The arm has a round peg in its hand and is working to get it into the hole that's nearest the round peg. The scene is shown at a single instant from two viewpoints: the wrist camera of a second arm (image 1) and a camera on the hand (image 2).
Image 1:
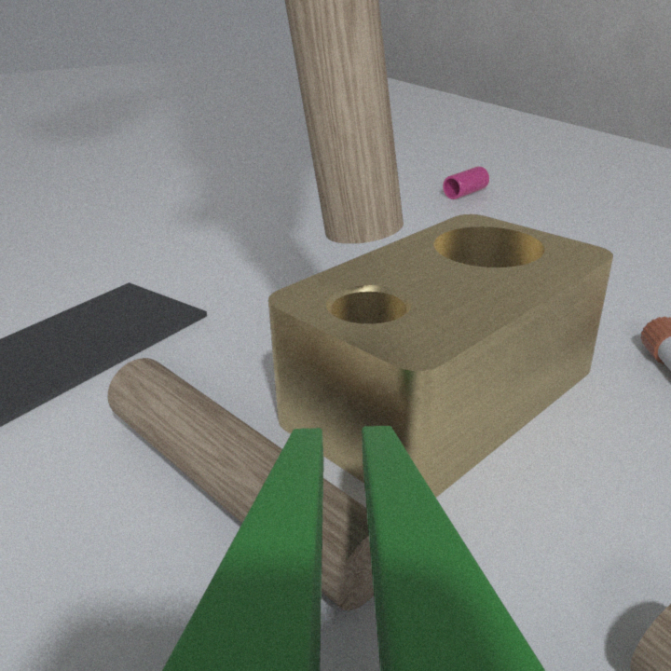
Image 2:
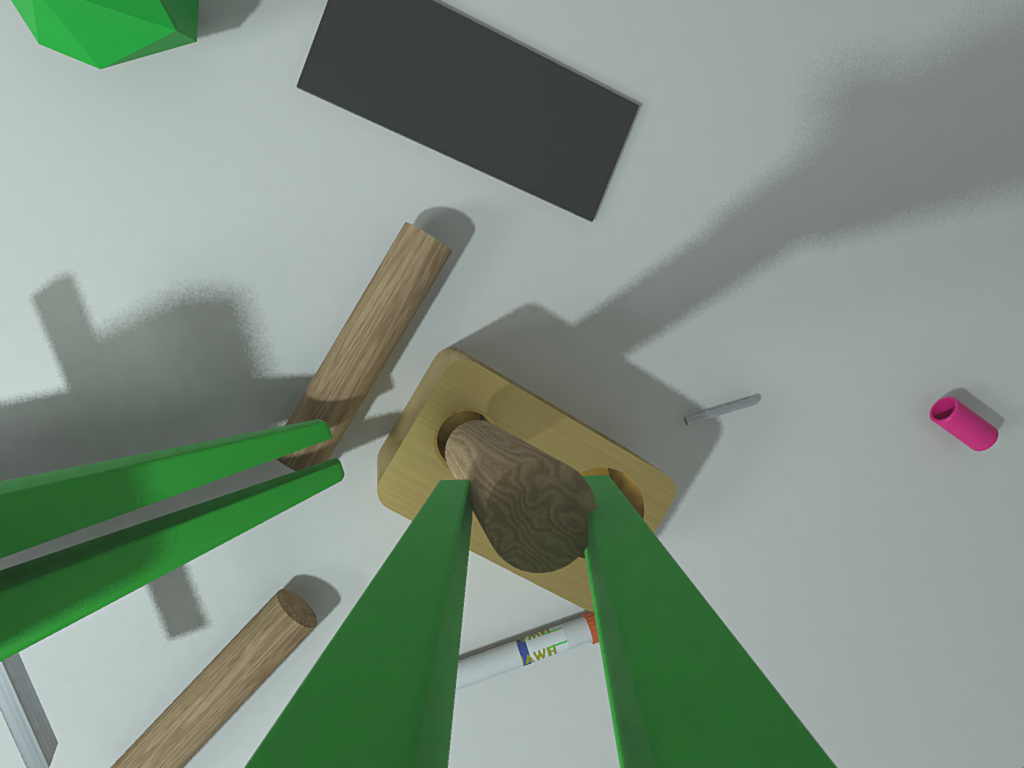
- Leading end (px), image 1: [364, 228]
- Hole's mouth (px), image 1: [368, 303]
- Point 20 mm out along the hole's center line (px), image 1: [368, 239]
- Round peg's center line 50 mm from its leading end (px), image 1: [336, 31]
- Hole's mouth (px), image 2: [467, 440]
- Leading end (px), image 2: [477, 452]
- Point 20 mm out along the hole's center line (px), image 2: [474, 454]
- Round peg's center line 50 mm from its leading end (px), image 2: [498, 473]
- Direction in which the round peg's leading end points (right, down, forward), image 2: [-0.17, -0.02, 0.99]
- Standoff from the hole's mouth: 23 mm
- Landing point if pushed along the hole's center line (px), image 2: [468, 437]
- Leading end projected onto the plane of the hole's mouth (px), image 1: [364, 302]

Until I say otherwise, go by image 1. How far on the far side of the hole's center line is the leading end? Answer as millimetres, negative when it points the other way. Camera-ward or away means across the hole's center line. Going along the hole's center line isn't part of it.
1

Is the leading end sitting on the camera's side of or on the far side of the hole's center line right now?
Far side

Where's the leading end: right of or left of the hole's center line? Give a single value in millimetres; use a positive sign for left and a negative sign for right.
1

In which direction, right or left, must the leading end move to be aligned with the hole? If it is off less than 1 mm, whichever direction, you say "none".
Right

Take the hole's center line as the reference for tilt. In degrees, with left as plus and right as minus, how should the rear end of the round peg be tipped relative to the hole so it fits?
-8°

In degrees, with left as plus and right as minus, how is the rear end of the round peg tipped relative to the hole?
+8°

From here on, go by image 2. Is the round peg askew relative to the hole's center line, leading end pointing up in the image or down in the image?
Down

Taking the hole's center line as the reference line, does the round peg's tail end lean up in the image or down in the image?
Up
